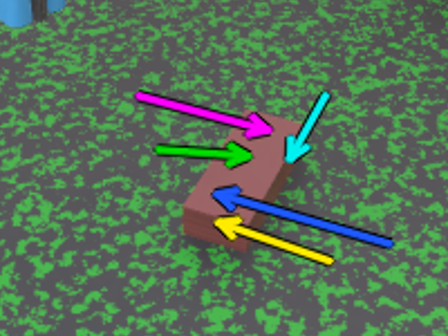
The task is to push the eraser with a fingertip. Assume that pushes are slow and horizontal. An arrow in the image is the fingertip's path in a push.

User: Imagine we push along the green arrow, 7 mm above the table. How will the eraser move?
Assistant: It slides, and turns clockwise by about 25° (seen from above).
